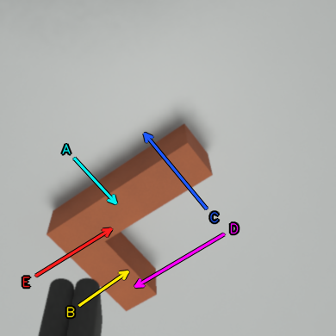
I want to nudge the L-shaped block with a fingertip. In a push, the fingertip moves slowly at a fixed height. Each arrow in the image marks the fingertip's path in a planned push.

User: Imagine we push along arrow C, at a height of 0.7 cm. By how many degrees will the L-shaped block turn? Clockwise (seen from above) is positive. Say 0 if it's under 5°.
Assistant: -35
